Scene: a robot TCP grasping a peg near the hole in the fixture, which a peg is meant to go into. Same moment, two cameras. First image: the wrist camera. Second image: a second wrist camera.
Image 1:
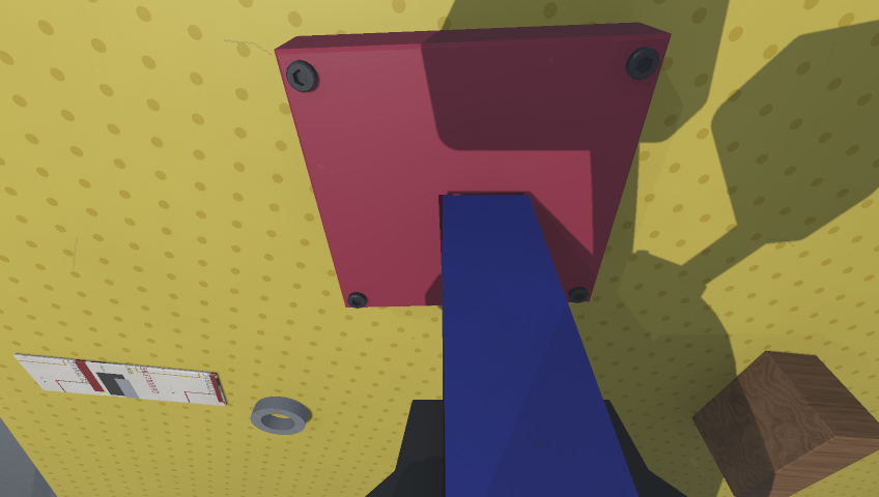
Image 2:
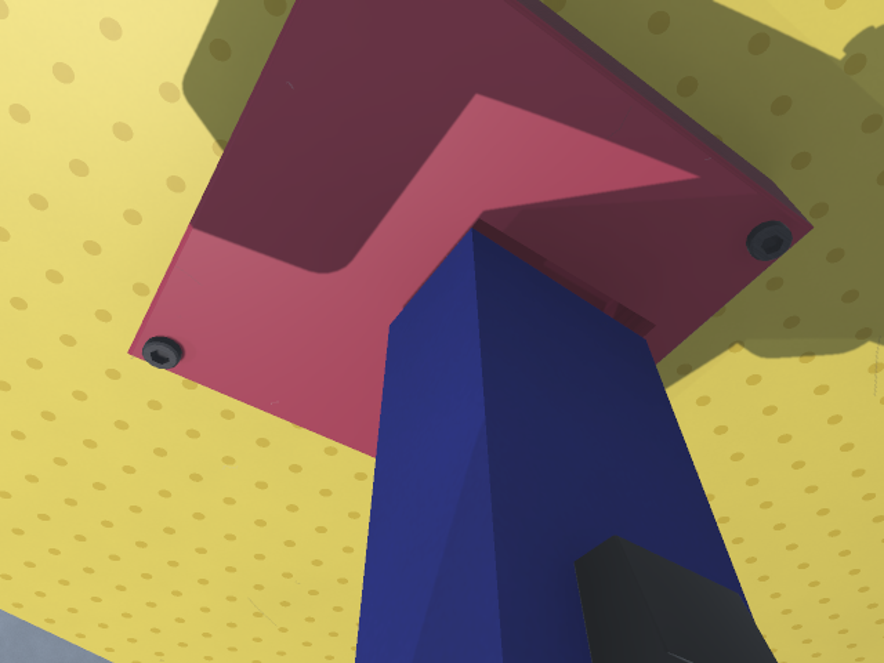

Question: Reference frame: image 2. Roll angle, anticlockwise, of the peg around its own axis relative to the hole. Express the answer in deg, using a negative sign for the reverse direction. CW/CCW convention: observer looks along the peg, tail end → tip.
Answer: -2
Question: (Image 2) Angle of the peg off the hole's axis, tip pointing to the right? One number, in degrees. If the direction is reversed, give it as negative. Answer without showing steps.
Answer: 0
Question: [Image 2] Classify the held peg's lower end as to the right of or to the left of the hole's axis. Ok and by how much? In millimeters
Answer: left, 1.9 mm
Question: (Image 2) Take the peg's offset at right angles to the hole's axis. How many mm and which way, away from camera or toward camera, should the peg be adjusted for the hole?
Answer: 1.9 mm away from the camera.
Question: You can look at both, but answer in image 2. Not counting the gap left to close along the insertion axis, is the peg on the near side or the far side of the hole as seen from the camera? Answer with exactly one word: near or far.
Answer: near
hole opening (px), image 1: [479, 247]
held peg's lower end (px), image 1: [480, 250]
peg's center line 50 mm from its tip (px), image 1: [502, 406]
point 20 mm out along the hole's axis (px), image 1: [485, 292]
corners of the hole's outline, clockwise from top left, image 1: [438, 194], [524, 191], [512, 290], [442, 292]
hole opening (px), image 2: [528, 322]
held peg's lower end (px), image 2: [518, 332]
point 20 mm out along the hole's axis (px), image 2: [541, 400]
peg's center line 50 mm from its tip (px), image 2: [559, 605]
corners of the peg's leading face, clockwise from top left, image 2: [471, 227], [645, 339], [556, 416], [389, 325]
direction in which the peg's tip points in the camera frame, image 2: [0.00, -0.62, 0.78]
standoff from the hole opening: 4.8 mm
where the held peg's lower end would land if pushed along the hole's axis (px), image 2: [516, 315]
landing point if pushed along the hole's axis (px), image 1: [479, 240]
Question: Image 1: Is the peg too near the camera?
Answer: Yes
